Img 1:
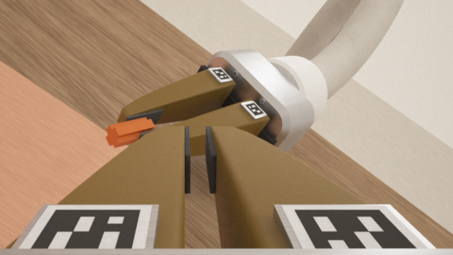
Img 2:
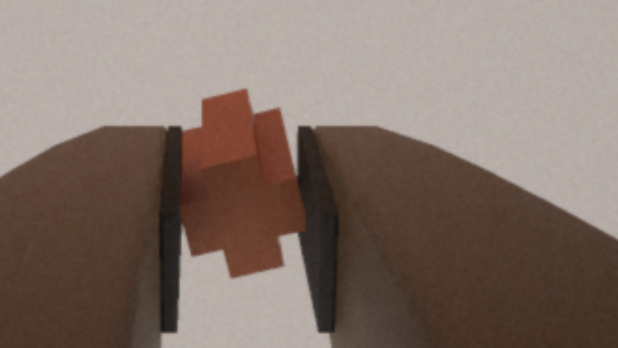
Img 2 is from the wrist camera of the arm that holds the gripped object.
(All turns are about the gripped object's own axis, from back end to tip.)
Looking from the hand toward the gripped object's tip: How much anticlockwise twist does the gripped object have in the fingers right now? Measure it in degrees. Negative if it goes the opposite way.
14
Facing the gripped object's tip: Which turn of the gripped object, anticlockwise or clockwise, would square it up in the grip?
anticlockwise
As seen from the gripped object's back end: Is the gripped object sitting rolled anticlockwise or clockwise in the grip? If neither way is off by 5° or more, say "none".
anticlockwise
